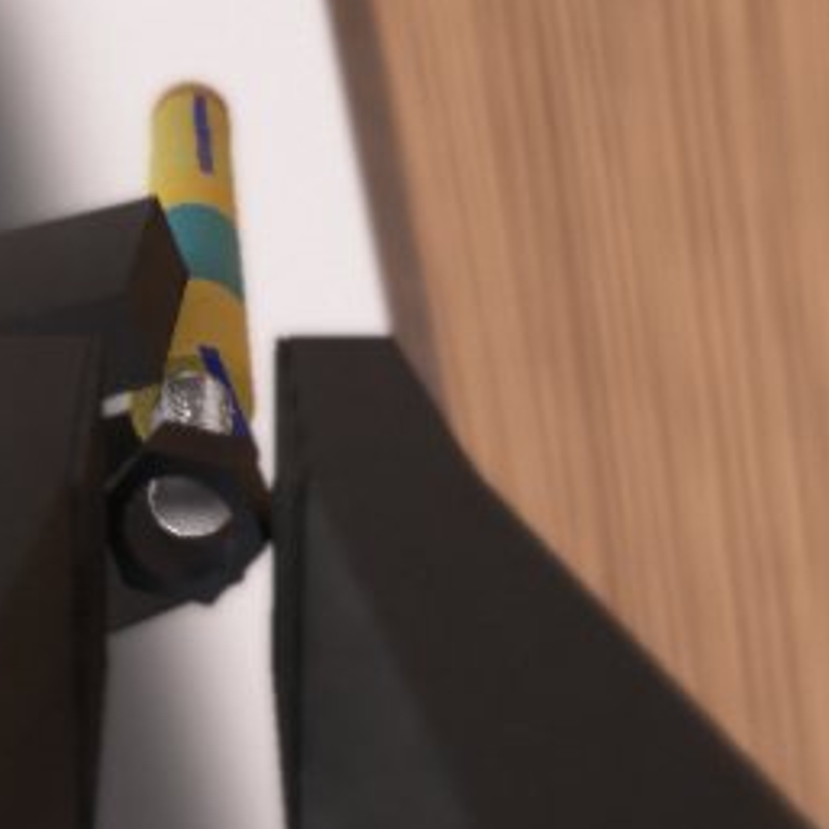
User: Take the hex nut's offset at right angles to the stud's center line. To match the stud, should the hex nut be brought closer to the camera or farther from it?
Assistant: Farther
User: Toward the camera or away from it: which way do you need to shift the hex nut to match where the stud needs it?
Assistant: Away
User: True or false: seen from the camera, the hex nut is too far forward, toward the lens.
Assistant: True
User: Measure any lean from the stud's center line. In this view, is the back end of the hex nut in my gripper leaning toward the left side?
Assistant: Yes
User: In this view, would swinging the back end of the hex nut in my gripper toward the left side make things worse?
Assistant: Yes
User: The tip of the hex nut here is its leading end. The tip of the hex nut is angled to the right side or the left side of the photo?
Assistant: It is angled to the right side.
